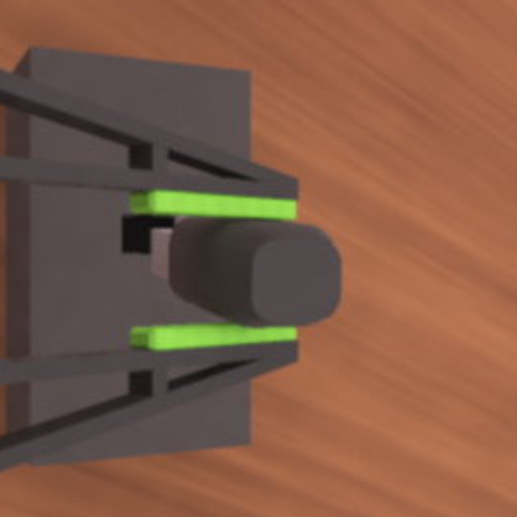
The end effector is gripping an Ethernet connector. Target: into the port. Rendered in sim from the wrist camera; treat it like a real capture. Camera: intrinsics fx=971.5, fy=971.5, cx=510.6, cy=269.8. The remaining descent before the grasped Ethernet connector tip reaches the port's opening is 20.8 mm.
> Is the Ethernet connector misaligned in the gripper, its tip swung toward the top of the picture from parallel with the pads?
Yes

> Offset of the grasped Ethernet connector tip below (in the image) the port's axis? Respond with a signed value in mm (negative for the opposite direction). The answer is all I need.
+3.3

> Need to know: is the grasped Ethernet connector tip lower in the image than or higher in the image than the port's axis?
Lower

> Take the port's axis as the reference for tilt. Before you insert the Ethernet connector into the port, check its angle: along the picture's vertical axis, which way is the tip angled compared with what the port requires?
Up

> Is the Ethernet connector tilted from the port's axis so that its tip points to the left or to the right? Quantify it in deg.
Right, 1 degree
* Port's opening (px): (157, 234)
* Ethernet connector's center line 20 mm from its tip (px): (229, 261)
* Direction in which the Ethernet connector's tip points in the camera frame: [-0.54, -0.09, 0.84]
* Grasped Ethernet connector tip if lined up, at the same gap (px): (191, 230)
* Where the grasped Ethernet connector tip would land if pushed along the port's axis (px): (157, 253)
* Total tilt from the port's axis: 5 degrees
